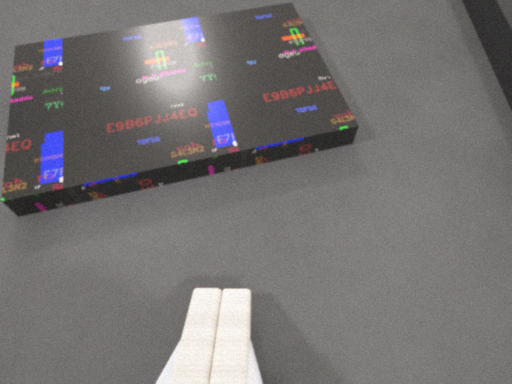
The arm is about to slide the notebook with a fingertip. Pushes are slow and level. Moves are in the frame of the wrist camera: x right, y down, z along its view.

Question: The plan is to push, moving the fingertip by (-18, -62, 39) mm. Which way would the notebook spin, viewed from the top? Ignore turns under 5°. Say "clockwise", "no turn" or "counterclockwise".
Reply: no turn
